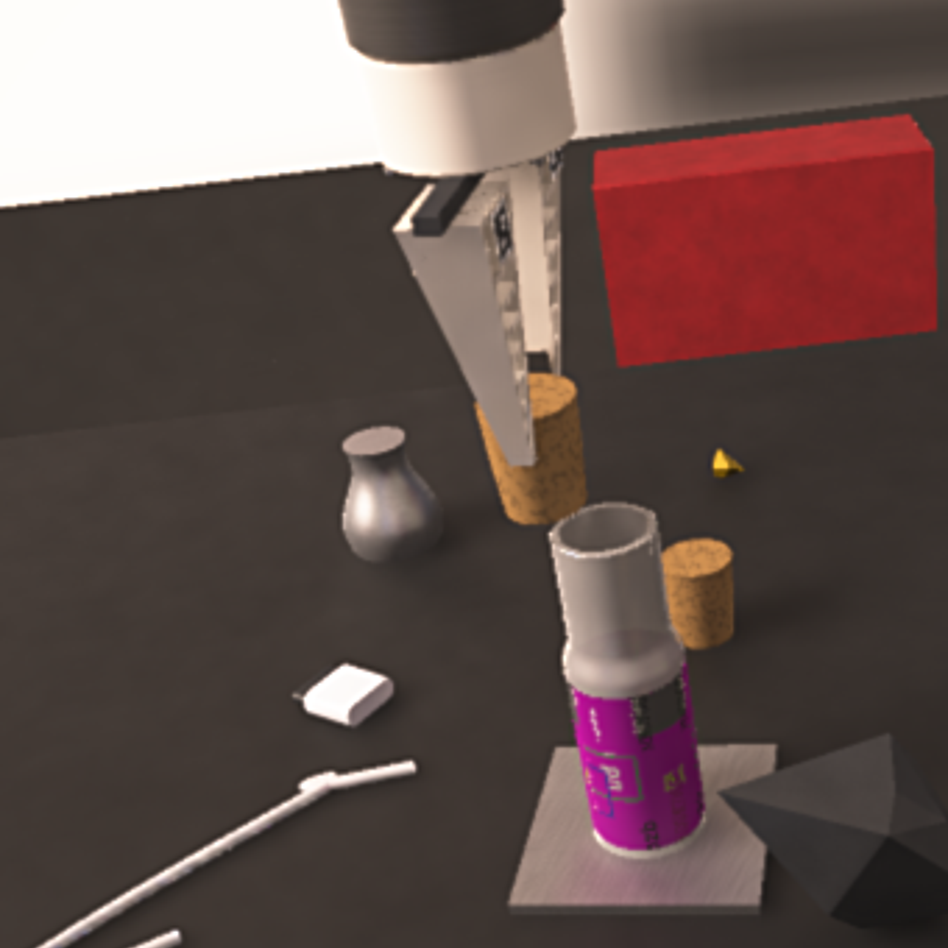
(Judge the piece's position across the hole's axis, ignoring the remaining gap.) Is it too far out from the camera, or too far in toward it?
Too far out from the camera, 3.1 mm.
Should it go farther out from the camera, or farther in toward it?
Farther in toward the camera, 3.1 mm.
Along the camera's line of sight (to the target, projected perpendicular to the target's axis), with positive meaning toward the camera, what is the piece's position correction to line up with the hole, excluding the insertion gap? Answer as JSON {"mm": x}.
{"mm": 3.1}
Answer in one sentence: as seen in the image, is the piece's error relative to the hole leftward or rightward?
Its error is leftward.
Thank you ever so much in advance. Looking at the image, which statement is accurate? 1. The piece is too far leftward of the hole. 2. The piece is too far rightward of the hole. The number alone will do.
1
